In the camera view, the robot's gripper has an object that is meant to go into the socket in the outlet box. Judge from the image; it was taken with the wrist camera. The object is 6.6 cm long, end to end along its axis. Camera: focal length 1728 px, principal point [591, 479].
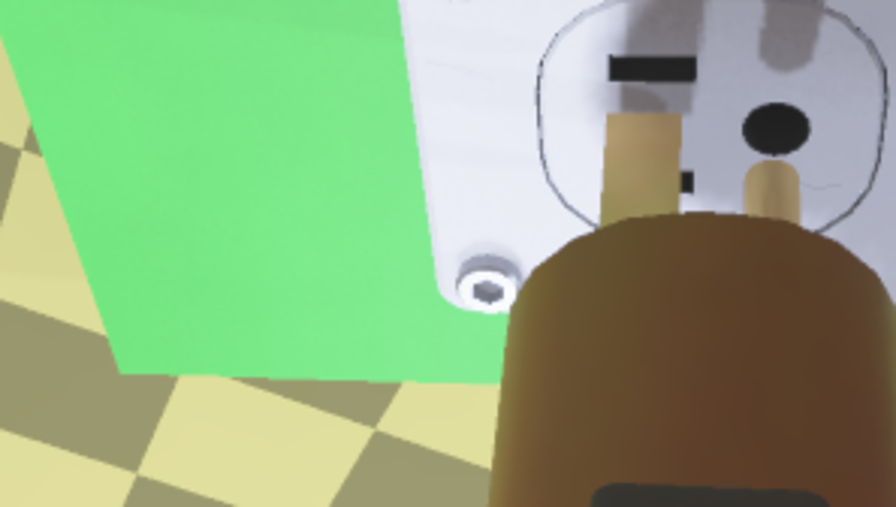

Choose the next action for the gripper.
It's lined up and straight, so slide it straight in.
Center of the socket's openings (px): [709, 128]
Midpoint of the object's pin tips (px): [703, 176]
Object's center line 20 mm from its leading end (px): [701, 343]
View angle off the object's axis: 41°
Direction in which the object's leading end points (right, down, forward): [0.05, -0.78, 0.63]
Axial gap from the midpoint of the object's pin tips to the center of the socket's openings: 6 mm
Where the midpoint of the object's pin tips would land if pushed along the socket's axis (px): [705, 128]
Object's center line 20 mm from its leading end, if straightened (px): [697, 344]
